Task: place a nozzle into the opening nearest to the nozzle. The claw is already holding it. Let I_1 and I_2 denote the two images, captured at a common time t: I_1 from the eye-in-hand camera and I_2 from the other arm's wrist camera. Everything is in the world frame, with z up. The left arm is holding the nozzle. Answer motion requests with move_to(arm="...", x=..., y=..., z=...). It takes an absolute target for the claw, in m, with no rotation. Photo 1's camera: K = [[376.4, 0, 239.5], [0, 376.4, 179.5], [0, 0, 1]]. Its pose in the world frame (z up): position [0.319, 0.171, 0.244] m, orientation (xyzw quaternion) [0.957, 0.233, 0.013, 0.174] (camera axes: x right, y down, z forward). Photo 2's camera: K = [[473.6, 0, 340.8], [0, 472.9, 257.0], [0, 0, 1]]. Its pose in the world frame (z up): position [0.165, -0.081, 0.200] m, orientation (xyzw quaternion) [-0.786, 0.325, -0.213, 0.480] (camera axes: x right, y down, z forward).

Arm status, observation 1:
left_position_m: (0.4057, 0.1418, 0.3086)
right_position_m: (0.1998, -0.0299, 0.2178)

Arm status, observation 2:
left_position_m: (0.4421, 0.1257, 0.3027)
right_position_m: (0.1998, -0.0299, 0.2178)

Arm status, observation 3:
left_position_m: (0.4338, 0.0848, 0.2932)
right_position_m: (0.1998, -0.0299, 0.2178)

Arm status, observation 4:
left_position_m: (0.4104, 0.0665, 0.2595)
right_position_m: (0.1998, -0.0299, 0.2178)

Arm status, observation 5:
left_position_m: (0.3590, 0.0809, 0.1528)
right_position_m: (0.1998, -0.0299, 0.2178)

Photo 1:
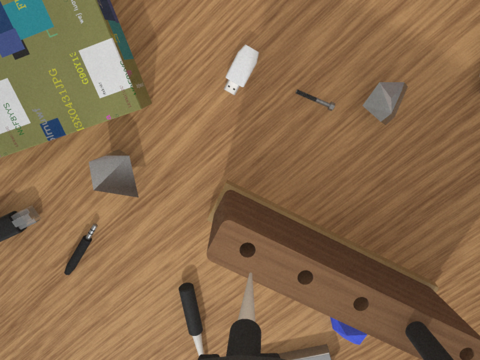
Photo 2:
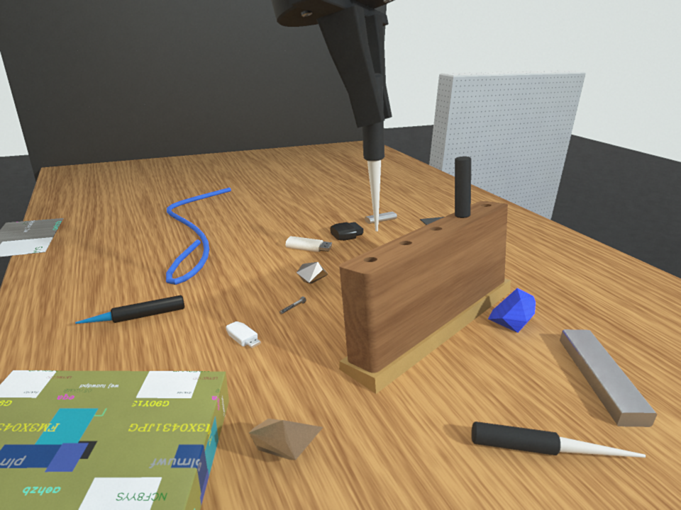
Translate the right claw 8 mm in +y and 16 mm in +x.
move_to(arm="right", x=0.2158, y=-0.0219, z=0.2178)
